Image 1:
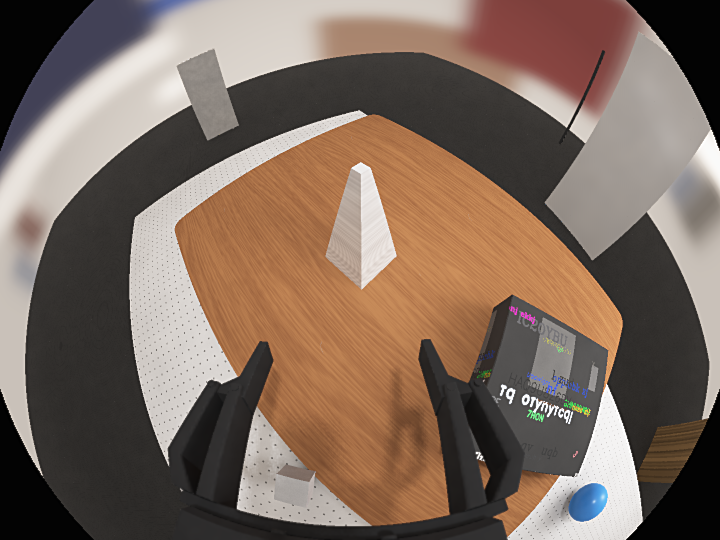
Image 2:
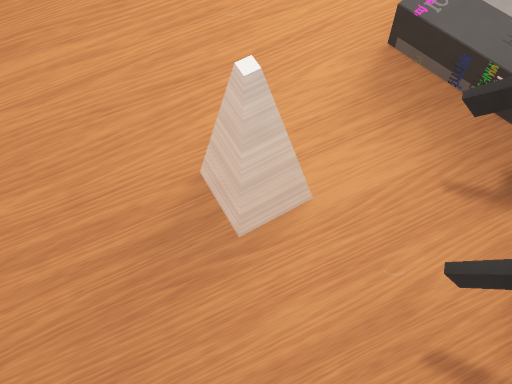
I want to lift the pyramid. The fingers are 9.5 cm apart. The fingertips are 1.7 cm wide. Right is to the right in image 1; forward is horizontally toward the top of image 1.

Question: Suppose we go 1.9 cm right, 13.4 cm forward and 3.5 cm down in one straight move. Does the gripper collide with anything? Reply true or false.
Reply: false
